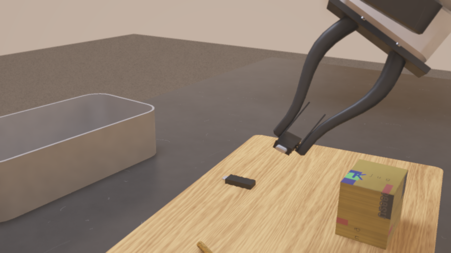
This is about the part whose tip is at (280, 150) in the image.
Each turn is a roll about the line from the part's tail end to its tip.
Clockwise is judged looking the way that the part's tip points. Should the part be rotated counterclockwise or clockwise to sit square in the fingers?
Counterclockwise
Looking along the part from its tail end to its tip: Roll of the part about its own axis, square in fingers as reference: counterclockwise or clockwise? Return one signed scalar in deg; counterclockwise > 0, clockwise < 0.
-13.6
